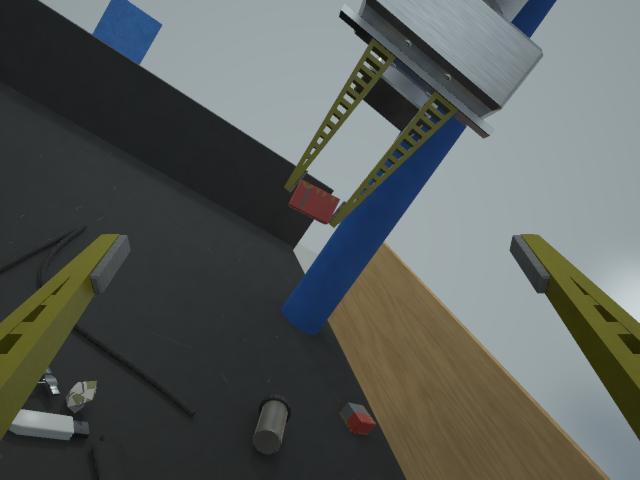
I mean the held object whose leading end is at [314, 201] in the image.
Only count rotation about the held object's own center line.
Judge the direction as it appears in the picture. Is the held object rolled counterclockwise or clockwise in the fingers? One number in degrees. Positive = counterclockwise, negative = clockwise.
12

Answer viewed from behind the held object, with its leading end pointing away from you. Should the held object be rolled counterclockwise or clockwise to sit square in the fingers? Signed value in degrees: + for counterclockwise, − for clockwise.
12

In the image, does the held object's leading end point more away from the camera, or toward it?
Toward

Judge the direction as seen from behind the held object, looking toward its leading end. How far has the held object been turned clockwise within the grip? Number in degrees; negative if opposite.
12

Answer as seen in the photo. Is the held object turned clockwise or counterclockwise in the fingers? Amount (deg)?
Counterclockwise, 12°
